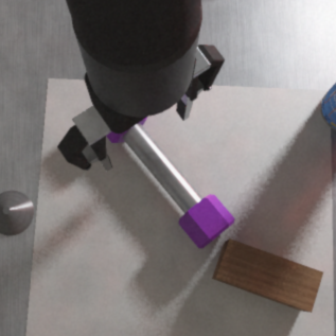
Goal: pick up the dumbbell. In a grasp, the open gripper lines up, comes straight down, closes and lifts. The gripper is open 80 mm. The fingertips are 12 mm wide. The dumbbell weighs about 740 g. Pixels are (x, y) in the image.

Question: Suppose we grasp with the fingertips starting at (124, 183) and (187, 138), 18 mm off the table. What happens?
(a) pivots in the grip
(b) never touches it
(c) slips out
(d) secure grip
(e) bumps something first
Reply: d
